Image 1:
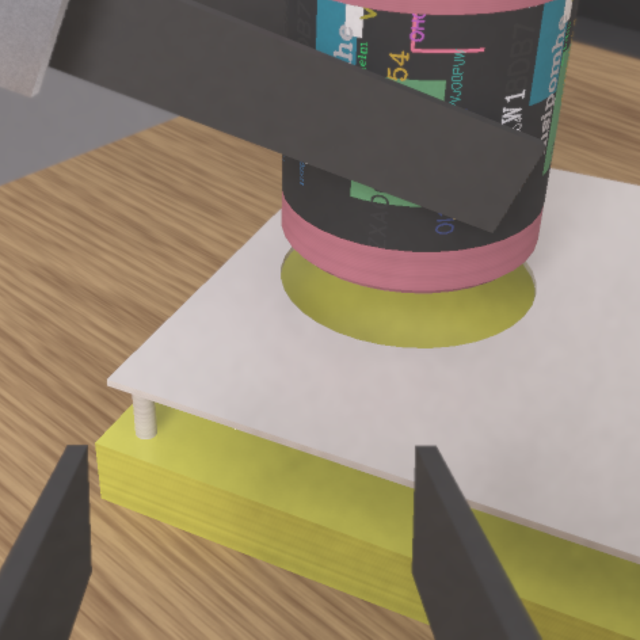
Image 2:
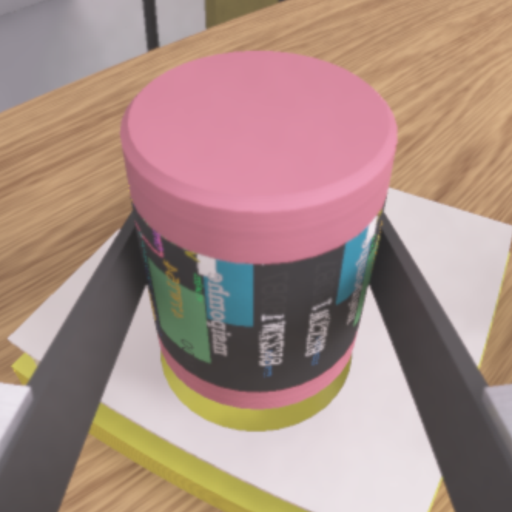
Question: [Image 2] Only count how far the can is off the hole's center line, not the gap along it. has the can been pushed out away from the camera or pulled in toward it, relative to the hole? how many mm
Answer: pulled in toward the camera, 0.9 mm
